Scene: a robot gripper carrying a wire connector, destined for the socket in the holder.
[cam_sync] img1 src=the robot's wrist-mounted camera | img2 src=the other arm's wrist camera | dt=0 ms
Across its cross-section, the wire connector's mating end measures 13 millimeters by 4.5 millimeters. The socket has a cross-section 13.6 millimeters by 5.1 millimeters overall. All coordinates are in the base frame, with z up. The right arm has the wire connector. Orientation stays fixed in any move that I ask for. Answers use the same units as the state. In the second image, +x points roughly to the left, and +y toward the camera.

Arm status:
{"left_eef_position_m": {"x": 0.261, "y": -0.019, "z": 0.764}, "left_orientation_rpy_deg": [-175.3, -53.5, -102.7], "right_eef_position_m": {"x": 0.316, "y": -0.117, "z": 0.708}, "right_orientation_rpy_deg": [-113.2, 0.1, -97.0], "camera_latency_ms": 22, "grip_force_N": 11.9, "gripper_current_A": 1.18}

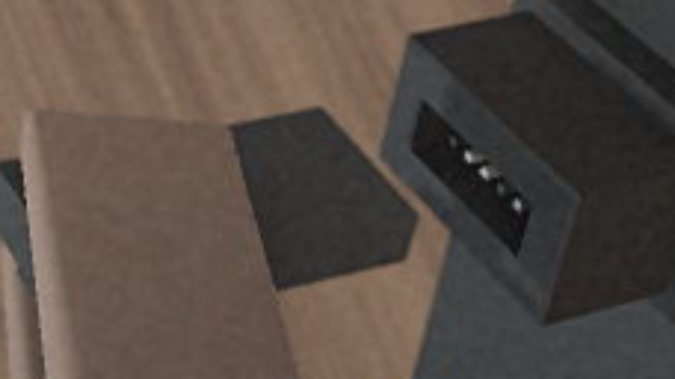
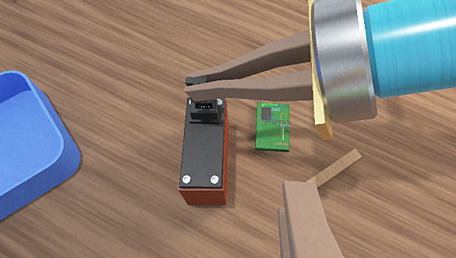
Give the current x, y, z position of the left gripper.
{"x": 0.261, "y": -0.019, "z": 0.764}
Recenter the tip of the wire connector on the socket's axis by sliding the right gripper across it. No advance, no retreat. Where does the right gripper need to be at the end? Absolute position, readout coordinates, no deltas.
{"x": 0.314, "y": -0.117, "z": 0.708}
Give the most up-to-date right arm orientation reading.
[-113.2, 0.1, -97.0]
